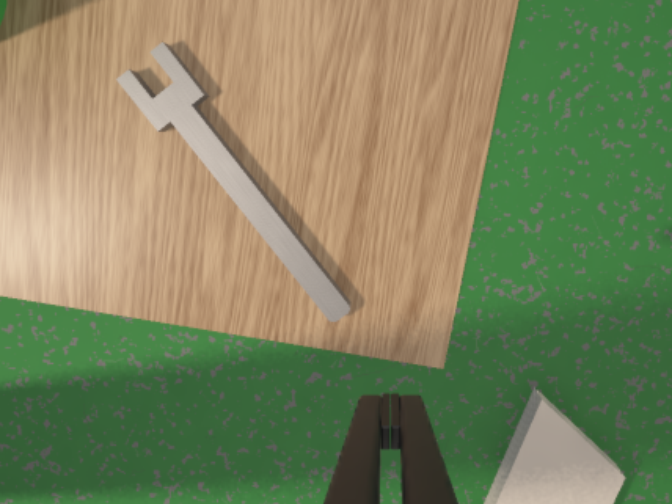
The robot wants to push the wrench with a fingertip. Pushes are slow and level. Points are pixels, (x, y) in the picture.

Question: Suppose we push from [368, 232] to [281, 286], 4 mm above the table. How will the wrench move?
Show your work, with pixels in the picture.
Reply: In the picture, it goes mostly left.
The center of mass is at [237, 181].
The push's line passes below the center of mass.
Pushing left, below the center of mass, turns it clockwise.
Answer: It slides, and turns clockwise by about 20° (seen from above).
